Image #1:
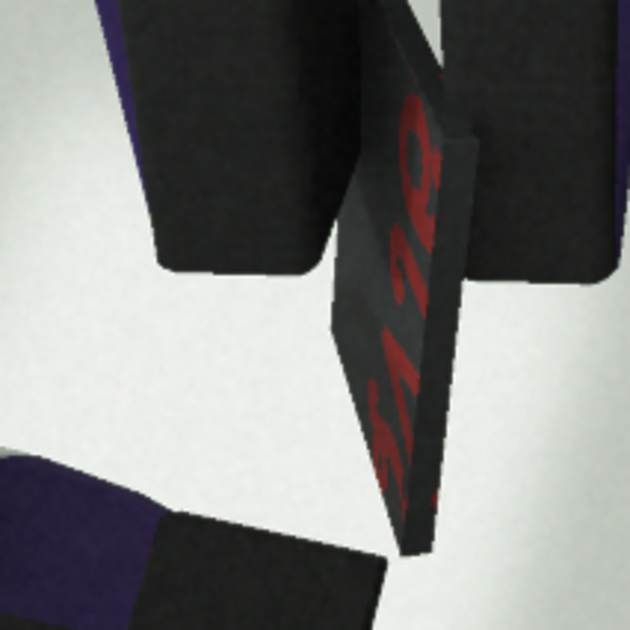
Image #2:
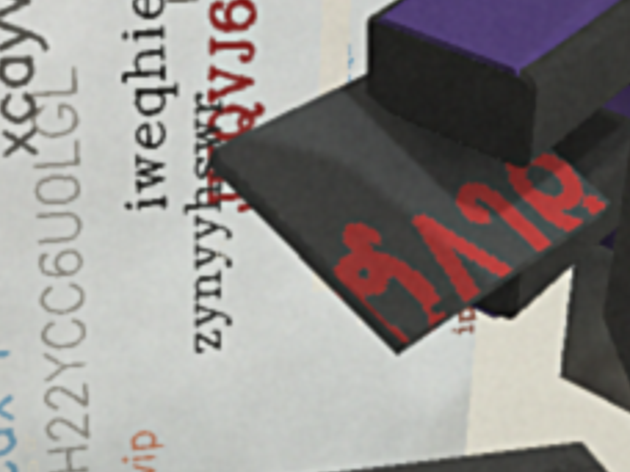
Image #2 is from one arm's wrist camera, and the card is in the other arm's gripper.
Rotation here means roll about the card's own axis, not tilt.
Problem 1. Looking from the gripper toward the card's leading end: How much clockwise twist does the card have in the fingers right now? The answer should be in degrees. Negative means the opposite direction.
-22
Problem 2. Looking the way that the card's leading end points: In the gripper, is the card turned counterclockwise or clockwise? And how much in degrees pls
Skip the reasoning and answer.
counterclockwise, 22°
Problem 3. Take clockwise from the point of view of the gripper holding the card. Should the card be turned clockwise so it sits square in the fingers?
yes
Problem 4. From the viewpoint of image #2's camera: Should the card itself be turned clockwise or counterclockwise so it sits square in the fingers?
counterclockwise
